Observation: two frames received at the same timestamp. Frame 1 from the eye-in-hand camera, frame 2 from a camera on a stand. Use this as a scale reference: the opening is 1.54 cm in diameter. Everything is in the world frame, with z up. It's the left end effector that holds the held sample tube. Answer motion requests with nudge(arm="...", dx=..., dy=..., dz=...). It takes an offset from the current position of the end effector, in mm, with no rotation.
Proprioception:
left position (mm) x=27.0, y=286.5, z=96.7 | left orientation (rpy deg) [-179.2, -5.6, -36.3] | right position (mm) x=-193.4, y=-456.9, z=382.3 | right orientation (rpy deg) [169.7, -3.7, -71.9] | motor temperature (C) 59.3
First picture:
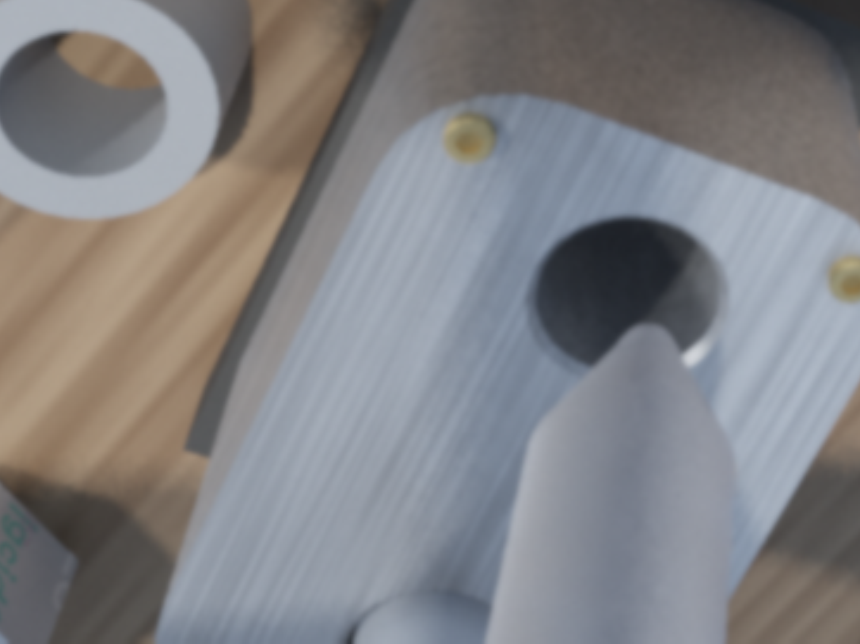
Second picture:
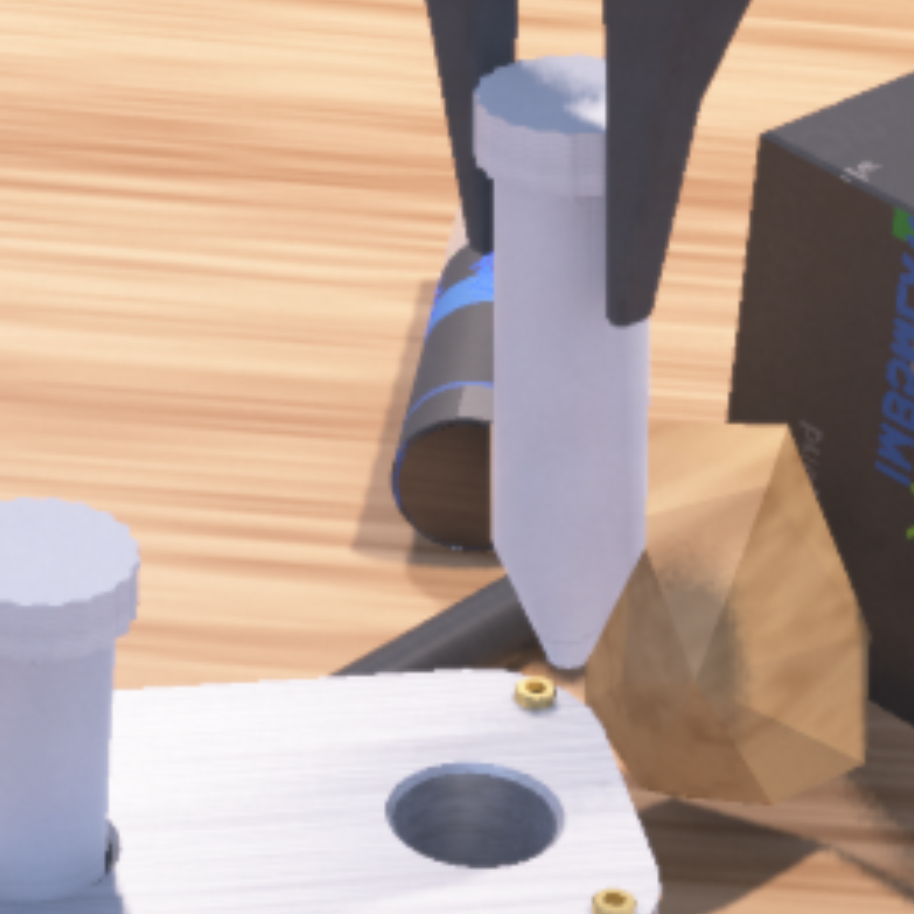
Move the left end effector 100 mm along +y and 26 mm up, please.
nudge(arm="left", dx=0.0, dy=100.0, dz=26.0)
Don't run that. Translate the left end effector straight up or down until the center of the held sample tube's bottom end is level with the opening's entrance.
nudge(arm="left", dx=0.0, dy=0.0, dz=-15.7)
